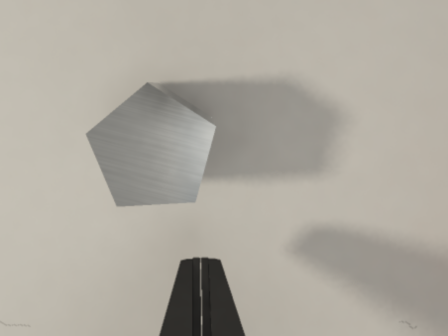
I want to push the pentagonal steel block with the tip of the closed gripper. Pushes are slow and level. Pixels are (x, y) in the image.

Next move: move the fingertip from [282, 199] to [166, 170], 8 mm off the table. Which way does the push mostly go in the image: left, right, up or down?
left

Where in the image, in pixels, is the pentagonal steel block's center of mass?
[157, 143]

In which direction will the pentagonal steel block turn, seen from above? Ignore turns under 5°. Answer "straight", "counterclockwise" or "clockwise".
clockwise
